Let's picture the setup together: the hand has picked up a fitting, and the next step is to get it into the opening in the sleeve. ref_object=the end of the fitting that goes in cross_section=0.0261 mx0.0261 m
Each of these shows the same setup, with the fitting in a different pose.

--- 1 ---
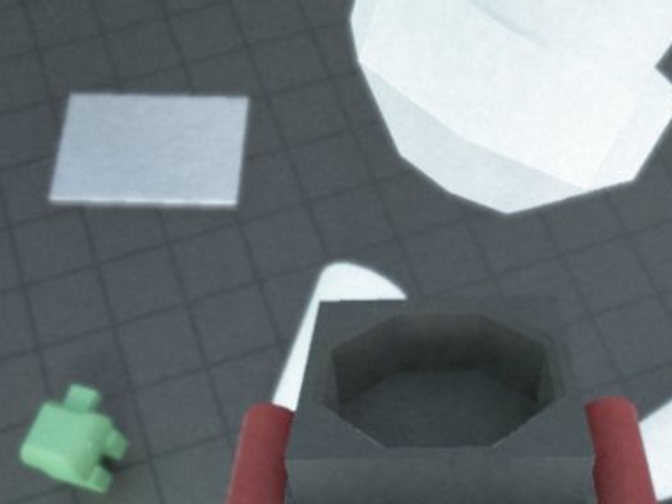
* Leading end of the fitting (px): (465, 168)

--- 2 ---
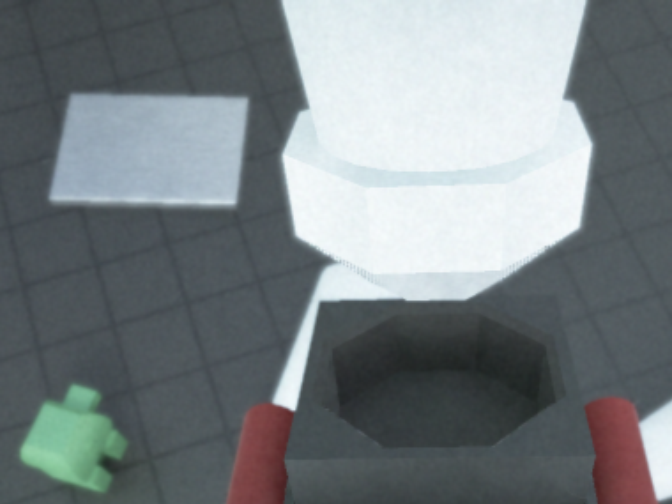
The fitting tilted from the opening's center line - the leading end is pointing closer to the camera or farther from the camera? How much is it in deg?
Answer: 0.0 degrees
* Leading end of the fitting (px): (436, 265)

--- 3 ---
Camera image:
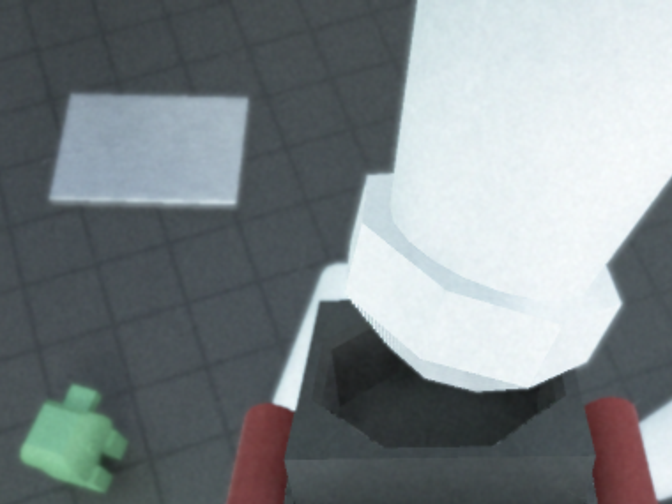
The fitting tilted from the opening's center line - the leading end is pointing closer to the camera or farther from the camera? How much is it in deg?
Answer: 0.7 degrees closer
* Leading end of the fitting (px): (448, 347)

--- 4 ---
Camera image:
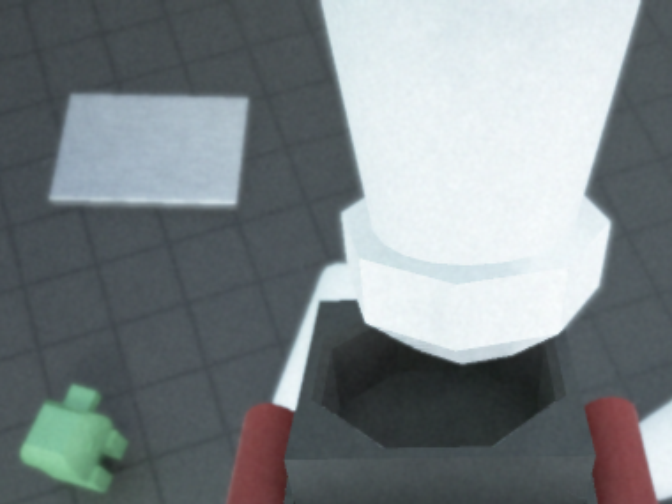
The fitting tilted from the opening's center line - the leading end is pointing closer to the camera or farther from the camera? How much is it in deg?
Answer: 0.0 degrees
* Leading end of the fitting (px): (468, 327)

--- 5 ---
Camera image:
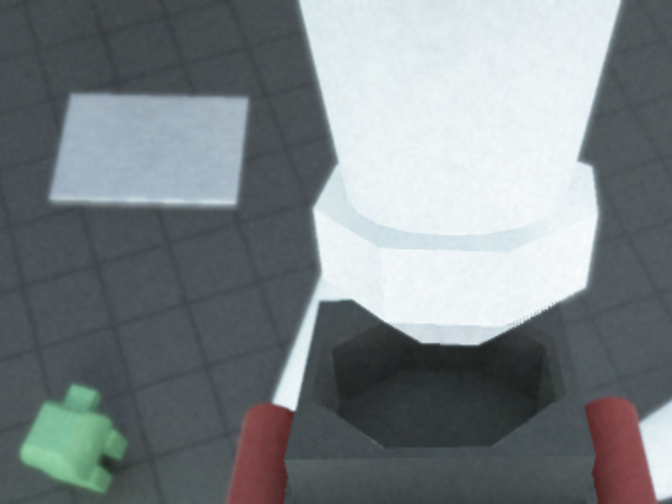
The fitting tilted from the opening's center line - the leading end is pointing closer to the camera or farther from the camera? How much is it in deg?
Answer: 0.0 degrees
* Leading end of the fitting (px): (455, 308)

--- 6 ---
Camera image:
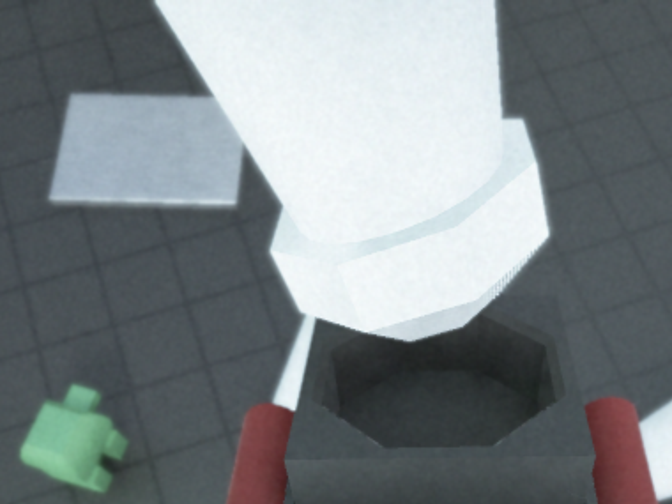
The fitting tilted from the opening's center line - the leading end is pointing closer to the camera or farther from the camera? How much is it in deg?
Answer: 0.6 degrees farther
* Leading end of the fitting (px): (434, 299)

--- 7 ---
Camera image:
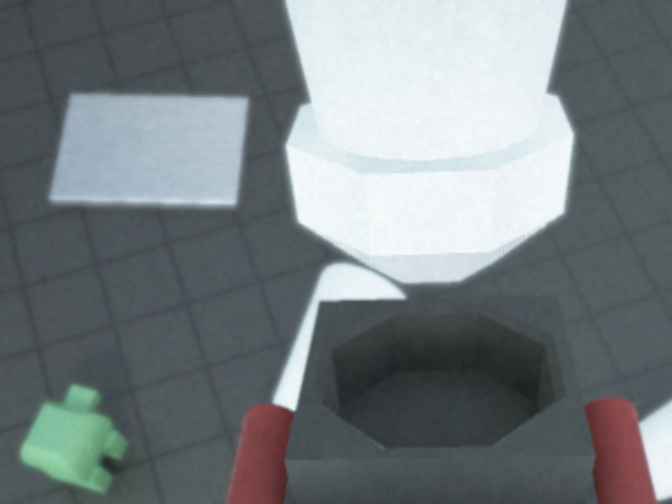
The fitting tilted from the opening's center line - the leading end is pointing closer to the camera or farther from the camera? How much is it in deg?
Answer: 0.0 degrees
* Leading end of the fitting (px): (430, 250)

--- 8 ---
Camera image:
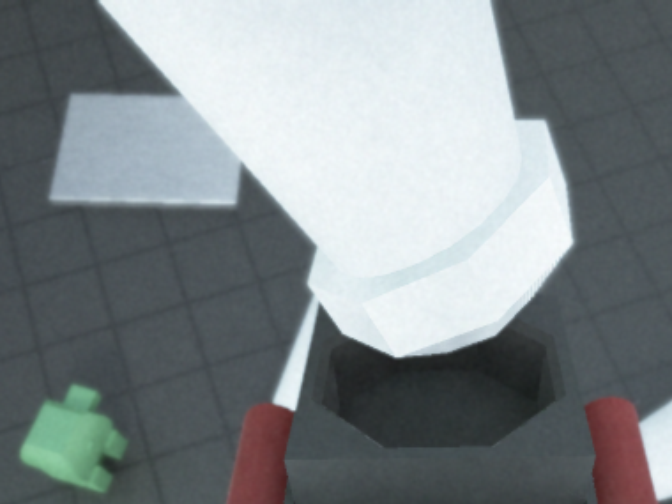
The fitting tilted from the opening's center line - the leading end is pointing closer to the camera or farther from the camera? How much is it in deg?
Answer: 5.6 degrees farther
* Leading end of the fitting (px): (472, 304)
